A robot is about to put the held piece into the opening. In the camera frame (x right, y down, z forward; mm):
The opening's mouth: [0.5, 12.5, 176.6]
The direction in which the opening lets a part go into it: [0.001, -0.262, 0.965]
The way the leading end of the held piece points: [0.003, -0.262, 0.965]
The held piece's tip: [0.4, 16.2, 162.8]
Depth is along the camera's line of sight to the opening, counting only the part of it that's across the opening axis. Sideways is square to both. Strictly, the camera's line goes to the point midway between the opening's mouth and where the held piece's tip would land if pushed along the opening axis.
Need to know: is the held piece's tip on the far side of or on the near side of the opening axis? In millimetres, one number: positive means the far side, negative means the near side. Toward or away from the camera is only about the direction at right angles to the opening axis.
-0.1
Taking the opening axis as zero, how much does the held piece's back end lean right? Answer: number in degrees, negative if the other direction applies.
0
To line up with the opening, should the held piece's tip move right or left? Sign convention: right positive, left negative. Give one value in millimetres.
0.0
